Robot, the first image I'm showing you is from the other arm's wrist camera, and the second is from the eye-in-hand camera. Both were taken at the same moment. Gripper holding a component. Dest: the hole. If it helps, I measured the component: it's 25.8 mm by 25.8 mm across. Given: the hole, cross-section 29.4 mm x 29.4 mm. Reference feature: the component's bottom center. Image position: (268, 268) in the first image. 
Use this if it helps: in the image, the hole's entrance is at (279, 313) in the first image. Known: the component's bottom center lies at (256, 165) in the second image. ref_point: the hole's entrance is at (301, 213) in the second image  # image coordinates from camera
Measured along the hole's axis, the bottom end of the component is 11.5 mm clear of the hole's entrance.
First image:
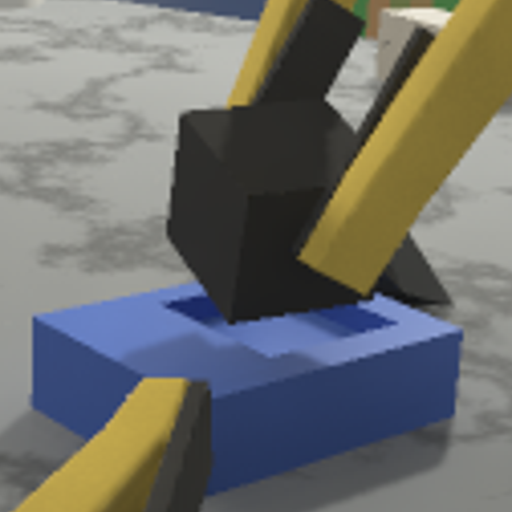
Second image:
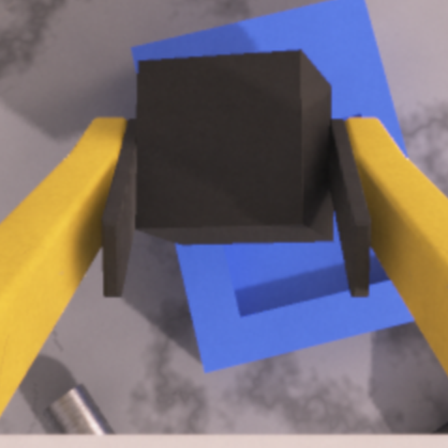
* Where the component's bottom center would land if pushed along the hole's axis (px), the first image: (264, 334)
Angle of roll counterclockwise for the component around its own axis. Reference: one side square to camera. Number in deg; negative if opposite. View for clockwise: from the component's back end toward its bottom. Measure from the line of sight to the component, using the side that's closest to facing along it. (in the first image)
30
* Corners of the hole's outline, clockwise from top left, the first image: (159, 303), (287, 276), (399, 323), (270, 357)
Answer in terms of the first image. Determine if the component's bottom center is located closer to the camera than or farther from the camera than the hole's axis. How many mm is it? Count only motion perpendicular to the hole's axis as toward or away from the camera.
10.4 mm closer
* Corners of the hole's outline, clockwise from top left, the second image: (201, 152), (361, 113), (404, 276), (240, 317)
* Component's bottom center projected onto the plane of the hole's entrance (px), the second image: (255, 173)
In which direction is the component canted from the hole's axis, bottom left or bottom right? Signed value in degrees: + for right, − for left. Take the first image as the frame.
-5
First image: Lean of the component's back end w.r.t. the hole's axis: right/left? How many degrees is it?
5° right
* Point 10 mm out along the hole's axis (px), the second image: (305, 208)
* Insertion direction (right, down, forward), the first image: [-0.08, 0.94, 0.32]
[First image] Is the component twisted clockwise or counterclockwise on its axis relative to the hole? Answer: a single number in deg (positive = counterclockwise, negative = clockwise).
-14
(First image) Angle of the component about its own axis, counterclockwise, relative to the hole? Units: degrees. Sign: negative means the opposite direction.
-14
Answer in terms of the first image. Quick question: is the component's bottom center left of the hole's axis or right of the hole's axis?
Left
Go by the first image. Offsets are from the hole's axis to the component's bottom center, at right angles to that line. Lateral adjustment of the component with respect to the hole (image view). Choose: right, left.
Right
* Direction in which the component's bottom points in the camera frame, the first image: [-0.18, 0.82, 0.55]
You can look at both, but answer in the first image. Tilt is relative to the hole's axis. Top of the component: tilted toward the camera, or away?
Toward
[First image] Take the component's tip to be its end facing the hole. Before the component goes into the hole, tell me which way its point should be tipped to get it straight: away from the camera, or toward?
Toward
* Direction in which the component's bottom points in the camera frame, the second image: [0.27, 0.25, 0.93]
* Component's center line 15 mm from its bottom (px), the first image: (281, 190)
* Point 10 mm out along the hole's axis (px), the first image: (283, 258)
